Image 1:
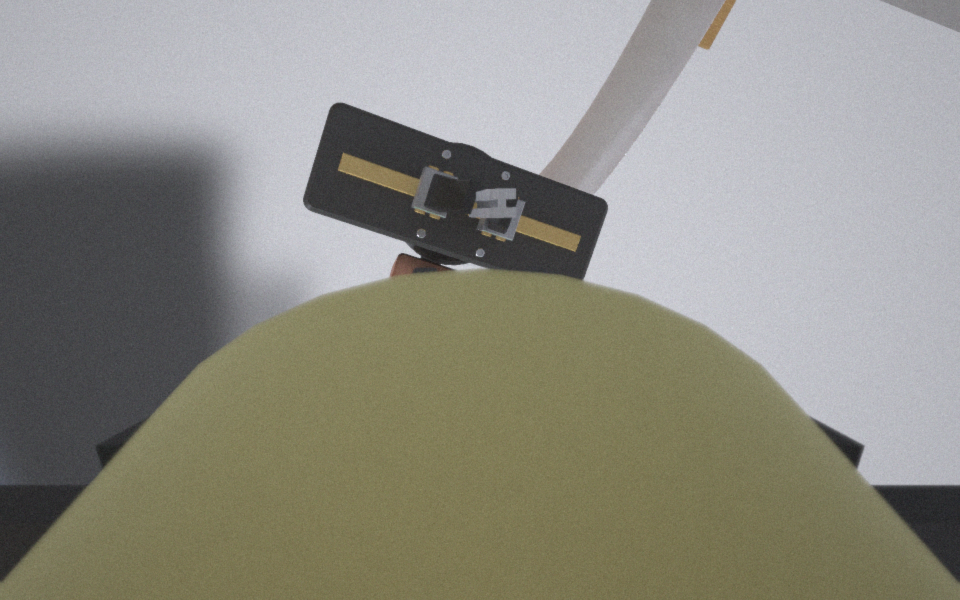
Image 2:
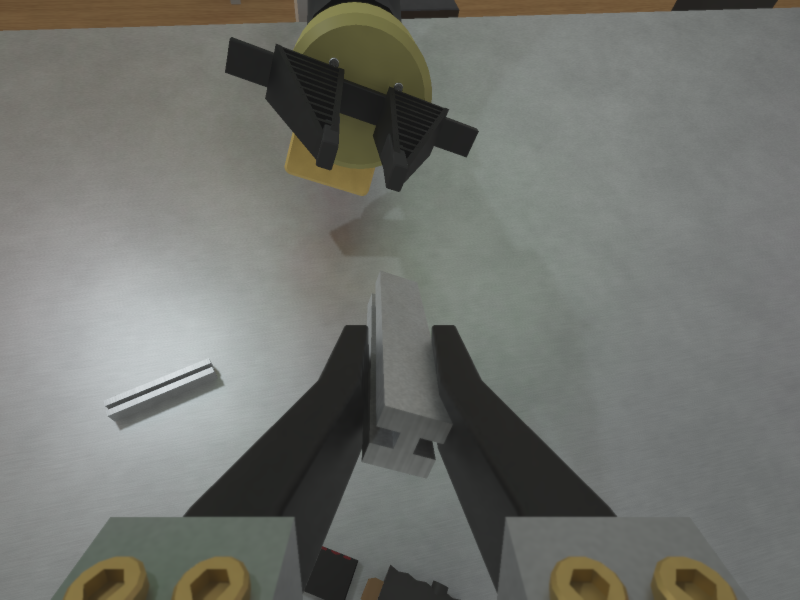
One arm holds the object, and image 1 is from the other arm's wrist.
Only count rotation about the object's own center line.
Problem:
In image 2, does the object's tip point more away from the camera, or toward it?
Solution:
Away
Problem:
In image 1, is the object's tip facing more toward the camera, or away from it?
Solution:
Toward
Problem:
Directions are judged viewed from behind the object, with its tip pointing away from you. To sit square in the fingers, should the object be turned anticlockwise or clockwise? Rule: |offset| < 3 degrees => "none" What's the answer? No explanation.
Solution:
Anticlockwise
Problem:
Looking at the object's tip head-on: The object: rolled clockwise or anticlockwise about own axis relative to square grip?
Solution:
Anticlockwise
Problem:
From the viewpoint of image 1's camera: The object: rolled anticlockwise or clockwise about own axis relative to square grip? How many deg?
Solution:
Anticlockwise, 20 degrees
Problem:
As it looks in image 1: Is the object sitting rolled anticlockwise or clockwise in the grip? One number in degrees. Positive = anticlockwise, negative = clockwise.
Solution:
20
